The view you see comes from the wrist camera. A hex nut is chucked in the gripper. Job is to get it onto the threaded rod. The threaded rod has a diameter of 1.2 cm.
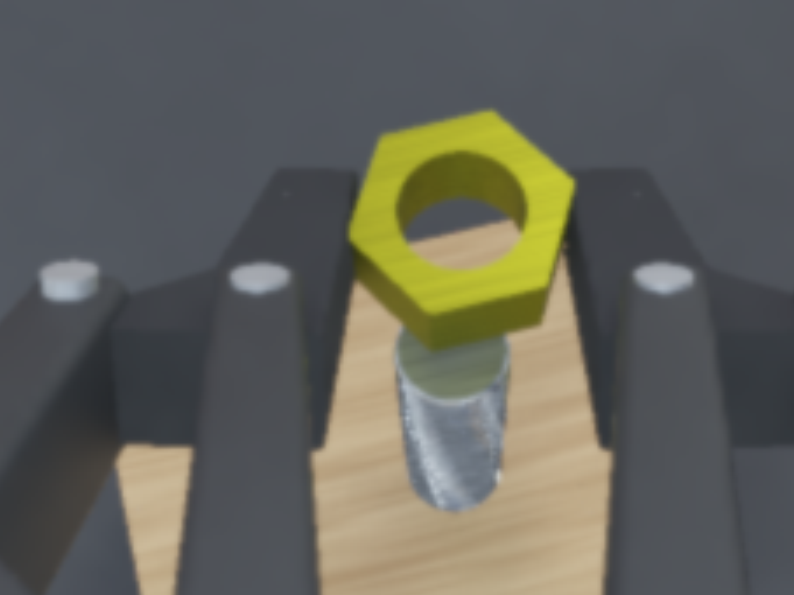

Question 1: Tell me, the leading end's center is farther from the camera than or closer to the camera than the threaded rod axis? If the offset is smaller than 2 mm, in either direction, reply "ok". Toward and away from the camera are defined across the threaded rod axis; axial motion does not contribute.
farther
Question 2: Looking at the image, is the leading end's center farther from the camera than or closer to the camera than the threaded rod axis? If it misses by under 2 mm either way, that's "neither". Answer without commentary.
farther
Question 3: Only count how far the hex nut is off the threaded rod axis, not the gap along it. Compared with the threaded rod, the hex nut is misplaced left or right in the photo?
Right
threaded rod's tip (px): (452, 349)
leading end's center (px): (461, 254)
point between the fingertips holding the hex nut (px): (461, 216)
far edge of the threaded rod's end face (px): (451, 296)
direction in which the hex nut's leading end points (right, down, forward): [0.00, 0.53, 0.85]
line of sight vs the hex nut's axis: 25°
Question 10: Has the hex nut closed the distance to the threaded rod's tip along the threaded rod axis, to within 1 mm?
no
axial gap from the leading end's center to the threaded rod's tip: 3.7 mm
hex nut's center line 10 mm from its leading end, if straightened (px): (461, 210)
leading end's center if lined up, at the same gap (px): (451, 335)
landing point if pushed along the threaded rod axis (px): (461, 269)
